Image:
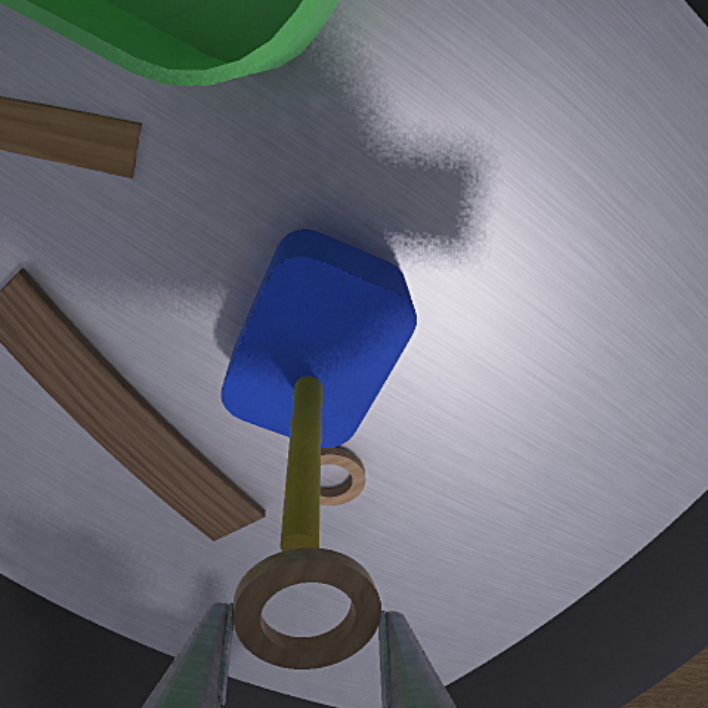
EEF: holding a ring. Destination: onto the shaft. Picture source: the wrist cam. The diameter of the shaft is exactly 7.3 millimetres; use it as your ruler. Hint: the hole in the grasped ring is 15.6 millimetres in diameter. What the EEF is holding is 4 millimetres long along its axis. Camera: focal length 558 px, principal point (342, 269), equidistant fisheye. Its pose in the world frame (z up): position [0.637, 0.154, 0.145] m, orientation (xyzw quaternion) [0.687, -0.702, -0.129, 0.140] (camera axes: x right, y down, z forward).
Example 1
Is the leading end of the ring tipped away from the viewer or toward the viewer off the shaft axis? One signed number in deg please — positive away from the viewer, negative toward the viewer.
18.8
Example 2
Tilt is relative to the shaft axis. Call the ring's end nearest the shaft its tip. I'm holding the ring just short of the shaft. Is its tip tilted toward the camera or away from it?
Away from the camera.
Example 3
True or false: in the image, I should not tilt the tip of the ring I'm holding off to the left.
True
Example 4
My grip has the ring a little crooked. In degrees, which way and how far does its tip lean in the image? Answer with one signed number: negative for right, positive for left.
7.2°
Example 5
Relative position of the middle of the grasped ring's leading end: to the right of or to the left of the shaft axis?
Right
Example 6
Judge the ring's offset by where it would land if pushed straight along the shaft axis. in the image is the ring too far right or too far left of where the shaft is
too far right
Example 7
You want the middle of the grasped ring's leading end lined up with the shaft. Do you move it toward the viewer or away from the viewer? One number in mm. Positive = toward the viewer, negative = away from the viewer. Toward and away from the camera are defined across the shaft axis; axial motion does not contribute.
0.4
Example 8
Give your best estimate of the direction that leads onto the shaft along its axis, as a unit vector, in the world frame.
[0.00, 0.00, -1.00]
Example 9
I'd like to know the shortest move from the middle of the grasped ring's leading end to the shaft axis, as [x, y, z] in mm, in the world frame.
[0.6, 1.4, 0.0]
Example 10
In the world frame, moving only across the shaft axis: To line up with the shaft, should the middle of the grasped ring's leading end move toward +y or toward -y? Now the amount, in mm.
1.4 mm +y
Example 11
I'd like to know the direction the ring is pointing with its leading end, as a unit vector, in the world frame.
[-0.31, 0.15, -0.94]
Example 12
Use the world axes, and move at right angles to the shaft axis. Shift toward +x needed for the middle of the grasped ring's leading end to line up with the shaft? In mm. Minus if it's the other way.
0.6
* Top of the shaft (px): (299, 546)
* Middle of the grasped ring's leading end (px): (305, 604)
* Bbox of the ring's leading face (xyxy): [233, 546, 376, 654]
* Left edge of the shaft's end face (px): (280, 545)
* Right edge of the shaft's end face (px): (319, 547)
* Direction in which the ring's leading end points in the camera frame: [-0.17, -0.06, 0.98]
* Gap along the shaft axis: 13.1 mm
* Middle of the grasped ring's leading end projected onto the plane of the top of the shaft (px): (307, 548)
